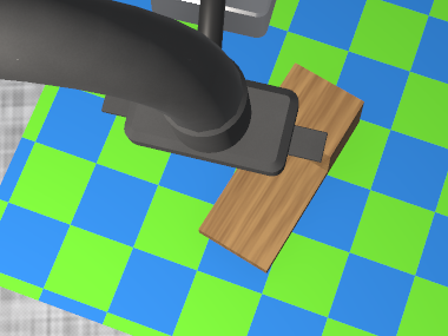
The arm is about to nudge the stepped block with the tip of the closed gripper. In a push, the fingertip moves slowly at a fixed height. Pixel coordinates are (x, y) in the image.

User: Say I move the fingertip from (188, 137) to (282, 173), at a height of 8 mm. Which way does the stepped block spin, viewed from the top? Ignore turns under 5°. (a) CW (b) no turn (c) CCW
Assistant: c
